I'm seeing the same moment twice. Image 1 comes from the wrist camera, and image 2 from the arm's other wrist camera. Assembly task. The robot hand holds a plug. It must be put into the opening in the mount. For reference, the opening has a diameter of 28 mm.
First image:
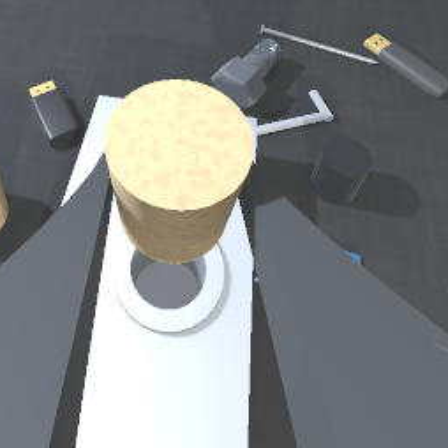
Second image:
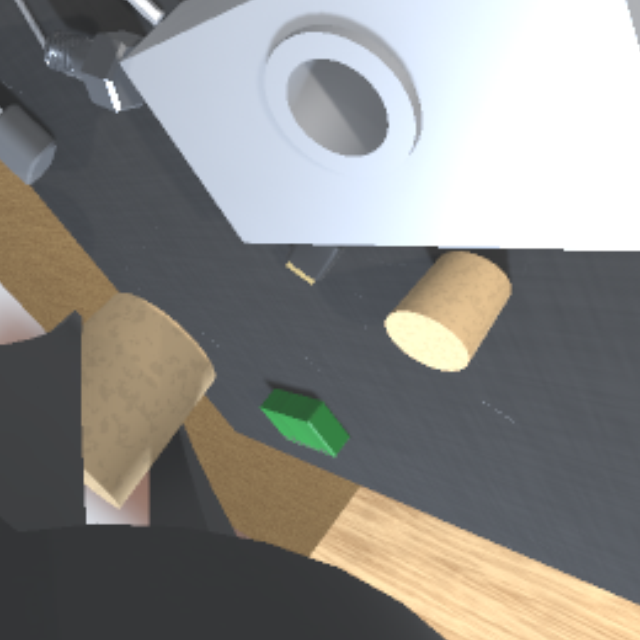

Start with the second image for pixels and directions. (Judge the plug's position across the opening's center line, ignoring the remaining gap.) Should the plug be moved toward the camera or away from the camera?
away from the camera

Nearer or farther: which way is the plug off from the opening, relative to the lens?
Nearer
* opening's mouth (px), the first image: x=168, y=267
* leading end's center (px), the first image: x=173, y=206
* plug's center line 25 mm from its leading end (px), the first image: x=177, y=151
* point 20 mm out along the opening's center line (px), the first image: x=169, y=244
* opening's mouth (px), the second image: x=335, y=110
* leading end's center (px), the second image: x=162, y=339
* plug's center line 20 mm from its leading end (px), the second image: x=95, y=415
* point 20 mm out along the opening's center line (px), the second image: x=286, y=164
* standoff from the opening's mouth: 75.9 mm
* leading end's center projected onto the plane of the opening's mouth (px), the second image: x=378, y=92
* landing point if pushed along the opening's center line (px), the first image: x=167, y=310
